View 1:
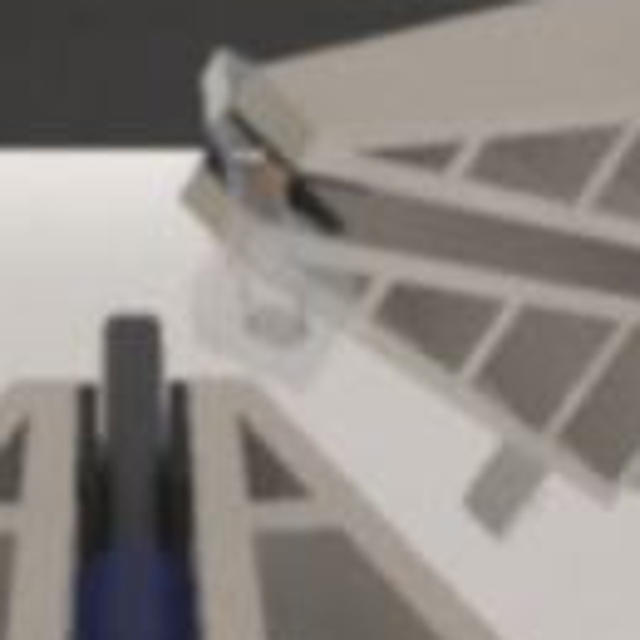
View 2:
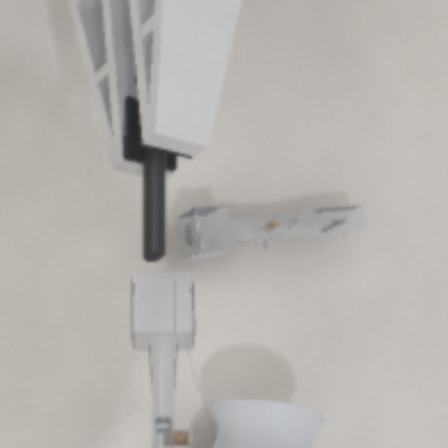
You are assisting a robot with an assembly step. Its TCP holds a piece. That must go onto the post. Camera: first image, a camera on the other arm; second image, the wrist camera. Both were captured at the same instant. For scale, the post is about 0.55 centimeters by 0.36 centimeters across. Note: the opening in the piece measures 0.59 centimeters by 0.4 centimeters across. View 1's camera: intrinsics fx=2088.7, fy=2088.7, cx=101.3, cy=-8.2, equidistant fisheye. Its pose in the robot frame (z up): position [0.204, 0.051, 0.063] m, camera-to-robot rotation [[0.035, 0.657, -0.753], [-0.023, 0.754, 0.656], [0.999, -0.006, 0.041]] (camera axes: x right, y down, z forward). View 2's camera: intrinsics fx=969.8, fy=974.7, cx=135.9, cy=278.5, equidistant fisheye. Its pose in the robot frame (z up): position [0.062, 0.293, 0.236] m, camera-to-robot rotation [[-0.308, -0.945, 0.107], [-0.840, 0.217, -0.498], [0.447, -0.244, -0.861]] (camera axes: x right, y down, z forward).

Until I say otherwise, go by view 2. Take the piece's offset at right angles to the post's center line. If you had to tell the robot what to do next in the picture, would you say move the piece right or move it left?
I'd say move it left.
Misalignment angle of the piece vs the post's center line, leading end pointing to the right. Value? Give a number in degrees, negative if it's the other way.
0
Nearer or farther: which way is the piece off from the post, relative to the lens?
Nearer
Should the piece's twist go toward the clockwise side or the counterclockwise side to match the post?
clockwise
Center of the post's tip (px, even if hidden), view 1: [132, 326]
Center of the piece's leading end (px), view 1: [277, 327]
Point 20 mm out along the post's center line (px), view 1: [131, 230]
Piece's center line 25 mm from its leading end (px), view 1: [261, 215]
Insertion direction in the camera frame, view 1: [-0.01, 0.32, -0.95]
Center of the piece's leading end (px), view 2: [163, 282]
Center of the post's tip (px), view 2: [153, 258]
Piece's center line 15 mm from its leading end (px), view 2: [163, 364]
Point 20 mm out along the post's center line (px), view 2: [153, 357]
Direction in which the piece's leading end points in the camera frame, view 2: [0.01, -0.94, 0.33]
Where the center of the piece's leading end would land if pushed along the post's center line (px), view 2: [163, 230]
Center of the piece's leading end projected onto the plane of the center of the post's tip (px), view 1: [284, 379]
